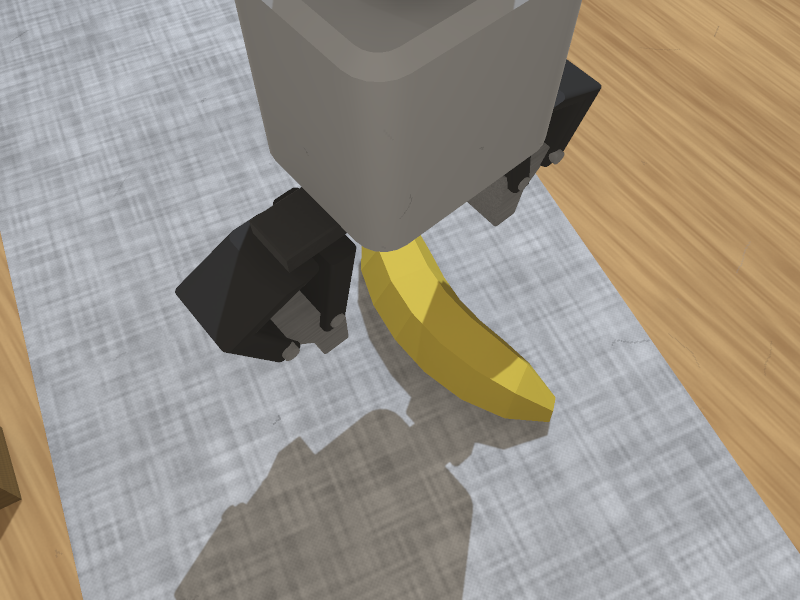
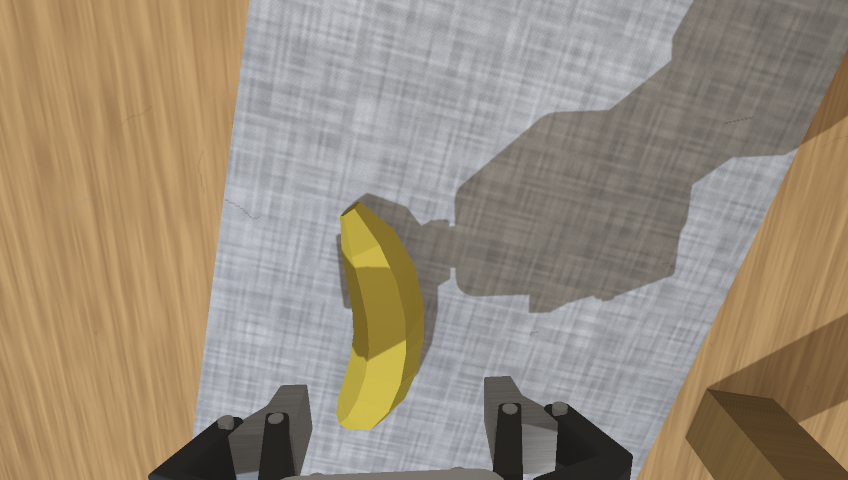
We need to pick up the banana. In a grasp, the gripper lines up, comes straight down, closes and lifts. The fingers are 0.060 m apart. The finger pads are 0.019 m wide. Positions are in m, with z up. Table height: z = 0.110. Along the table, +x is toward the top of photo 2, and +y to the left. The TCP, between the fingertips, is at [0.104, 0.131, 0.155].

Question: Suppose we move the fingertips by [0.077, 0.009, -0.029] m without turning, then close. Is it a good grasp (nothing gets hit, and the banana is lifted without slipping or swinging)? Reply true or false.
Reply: false

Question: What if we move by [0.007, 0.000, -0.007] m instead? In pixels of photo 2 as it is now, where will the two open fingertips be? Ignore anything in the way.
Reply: [312, 379] and [482, 372]

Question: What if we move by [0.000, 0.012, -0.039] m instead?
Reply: [296, 348] and [442, 342]

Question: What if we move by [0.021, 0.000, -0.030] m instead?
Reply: [320, 312] and [476, 306]

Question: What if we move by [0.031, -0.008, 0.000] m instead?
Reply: [327, 326] and [512, 318]

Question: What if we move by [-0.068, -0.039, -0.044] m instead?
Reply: [421, 467] and [549, 462]
